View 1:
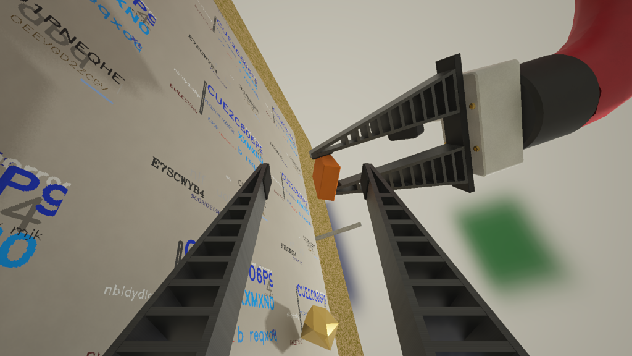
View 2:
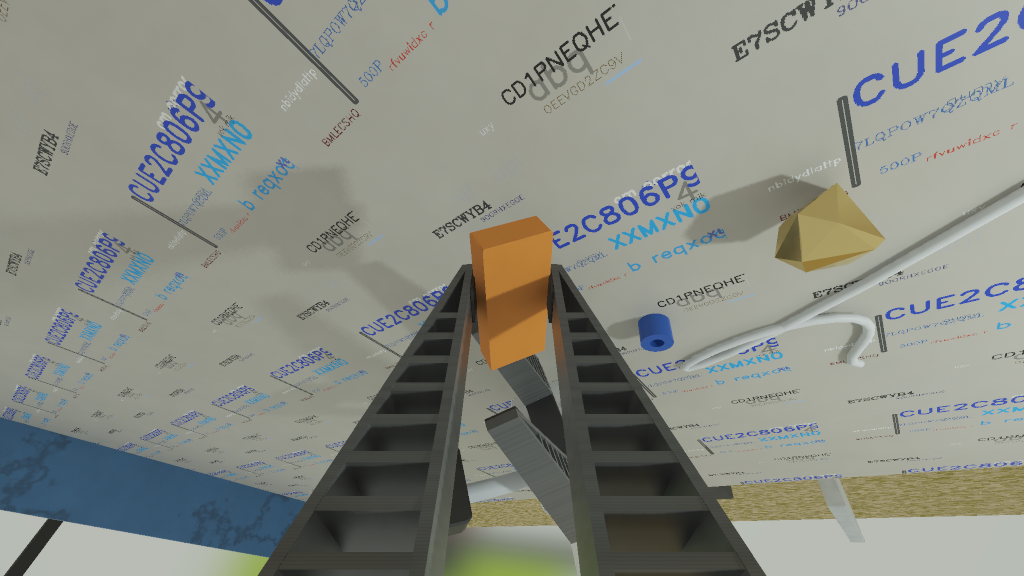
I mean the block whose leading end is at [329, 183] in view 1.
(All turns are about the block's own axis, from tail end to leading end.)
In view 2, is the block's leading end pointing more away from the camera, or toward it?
Away
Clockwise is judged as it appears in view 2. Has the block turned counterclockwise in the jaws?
Yes
